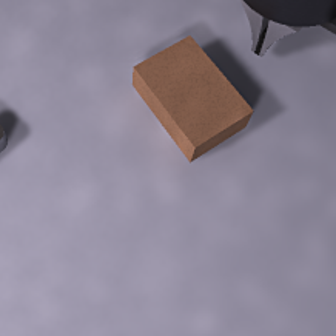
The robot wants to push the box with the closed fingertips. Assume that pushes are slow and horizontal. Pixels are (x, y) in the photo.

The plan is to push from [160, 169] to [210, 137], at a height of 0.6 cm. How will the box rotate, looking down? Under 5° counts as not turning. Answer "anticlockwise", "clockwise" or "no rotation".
anticlockwise
